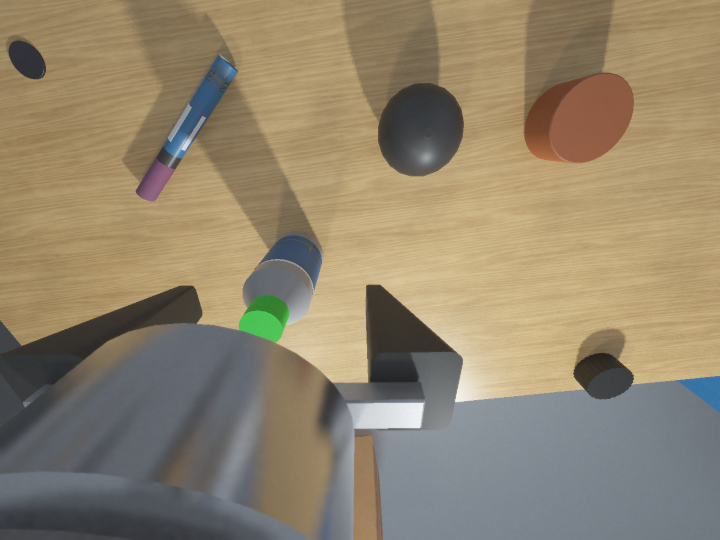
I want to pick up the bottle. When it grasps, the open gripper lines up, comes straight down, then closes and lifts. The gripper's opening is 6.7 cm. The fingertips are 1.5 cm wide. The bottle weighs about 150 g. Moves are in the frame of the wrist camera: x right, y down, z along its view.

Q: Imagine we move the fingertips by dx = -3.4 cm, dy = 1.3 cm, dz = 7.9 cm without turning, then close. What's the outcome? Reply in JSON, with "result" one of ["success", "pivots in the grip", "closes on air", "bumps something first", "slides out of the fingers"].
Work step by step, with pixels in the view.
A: Open fingertips: (216, 306) and (314, 306)
Their height above the table: 11.1 cm
Way in: clear.
The fingers overlap it by 1.6 cm from their tips.
Width at the pads: 2.7 cm
Once gripped, the pads press on it head-on.
Weight: about 150 g
Center of mass: (287, 277), 0.7 cm horizontally from the middle of where it's gripped
The pads can hold that.
Answer: {"result": "success"}

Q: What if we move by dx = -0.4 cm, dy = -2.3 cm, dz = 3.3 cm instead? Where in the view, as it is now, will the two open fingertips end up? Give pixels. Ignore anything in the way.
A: (228, 249) and (356, 248)

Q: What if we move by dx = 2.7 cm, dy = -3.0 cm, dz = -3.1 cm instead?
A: (229, 211) and (458, 210)

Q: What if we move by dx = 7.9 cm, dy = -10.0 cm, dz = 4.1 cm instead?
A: (385, 109) and (507, 109)

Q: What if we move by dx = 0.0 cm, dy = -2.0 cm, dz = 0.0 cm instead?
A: (199, 250) and (365, 250)
